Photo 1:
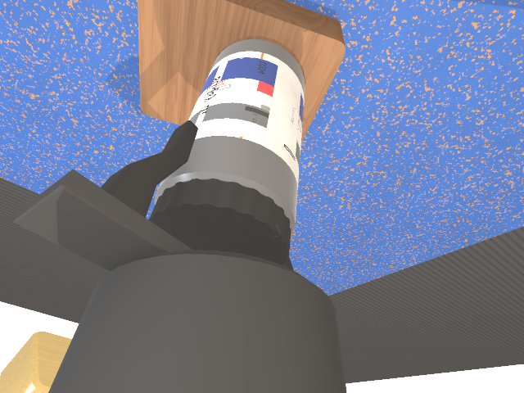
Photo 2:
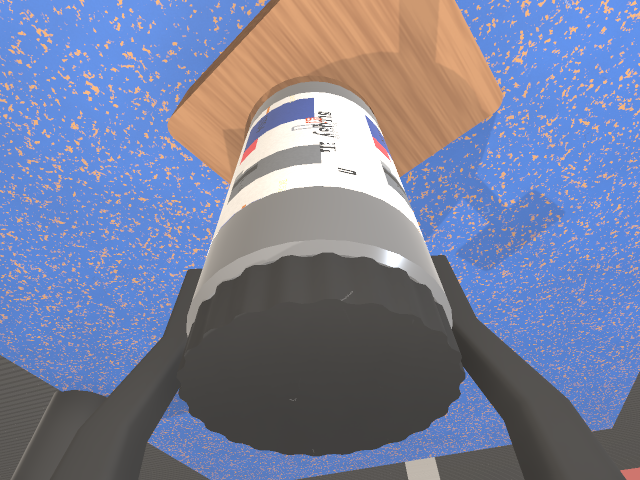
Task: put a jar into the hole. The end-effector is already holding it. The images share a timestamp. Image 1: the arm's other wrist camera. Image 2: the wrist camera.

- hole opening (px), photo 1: (257, 85)
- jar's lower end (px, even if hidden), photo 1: (257, 86)
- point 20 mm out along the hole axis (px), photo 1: (254, 101)
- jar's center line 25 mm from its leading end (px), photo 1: (252, 108)
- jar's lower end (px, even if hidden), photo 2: (314, 150)
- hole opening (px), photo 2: (312, 145)
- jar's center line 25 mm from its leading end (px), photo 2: (315, 175)
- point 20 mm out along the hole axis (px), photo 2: (313, 166)
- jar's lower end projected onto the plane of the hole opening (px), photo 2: (314, 147)
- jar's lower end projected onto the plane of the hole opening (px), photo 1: (258, 83)
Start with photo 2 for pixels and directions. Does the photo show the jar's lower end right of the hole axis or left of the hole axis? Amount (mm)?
1 mm right
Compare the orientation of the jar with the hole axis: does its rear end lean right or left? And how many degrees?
1° left
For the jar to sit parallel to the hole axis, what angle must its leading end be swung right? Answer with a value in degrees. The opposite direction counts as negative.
-1
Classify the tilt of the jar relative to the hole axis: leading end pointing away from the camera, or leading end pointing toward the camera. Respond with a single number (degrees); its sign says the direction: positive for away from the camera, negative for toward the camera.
3
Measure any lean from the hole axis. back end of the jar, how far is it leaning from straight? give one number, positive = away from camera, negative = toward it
-3°
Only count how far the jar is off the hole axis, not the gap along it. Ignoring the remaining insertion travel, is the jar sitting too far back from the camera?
Yes.
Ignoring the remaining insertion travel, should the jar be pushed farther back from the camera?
No.
